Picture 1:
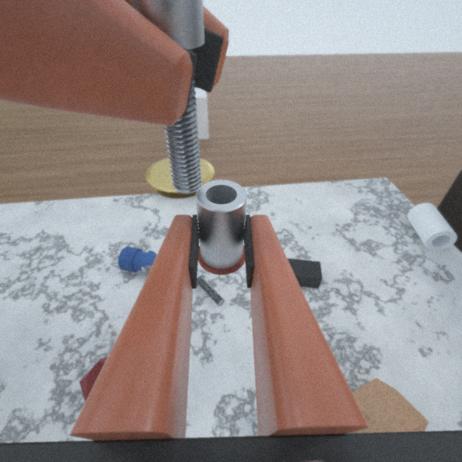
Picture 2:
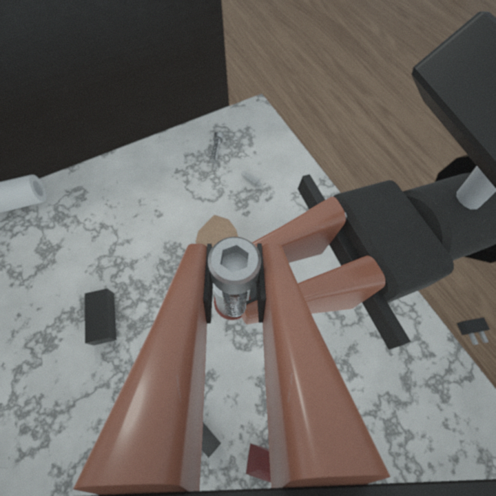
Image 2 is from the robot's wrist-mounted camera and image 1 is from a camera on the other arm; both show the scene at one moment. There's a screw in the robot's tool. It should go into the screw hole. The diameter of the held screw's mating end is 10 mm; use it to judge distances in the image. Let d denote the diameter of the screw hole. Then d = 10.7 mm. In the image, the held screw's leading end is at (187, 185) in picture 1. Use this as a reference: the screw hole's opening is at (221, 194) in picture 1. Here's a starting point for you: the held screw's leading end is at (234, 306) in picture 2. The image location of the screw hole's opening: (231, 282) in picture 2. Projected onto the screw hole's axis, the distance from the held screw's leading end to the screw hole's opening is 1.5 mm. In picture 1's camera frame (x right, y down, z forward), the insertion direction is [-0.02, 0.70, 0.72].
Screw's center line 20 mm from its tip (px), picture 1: (181, 129)
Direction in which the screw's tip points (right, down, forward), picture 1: [-0.02, 0.70, 0.72]
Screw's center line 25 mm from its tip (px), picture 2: (234, 288)
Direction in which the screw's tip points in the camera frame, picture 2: [-0.04, 0.44, 0.90]
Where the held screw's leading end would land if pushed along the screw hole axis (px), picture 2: (234, 307)
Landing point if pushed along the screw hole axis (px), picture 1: (187, 189)
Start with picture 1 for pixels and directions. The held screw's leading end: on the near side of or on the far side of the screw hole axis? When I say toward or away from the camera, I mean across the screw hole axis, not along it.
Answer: Far side
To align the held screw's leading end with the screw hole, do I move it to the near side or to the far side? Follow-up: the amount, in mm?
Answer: 3.7 mm to the near side
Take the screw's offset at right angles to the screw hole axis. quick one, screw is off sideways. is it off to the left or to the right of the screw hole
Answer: to the left
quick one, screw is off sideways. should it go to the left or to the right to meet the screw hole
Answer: to the right
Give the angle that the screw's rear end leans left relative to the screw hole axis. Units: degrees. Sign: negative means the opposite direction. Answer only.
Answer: 0
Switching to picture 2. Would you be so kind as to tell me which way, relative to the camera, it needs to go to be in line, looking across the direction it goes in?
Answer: Away from the camera
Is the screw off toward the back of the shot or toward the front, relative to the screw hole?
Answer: Toward the front
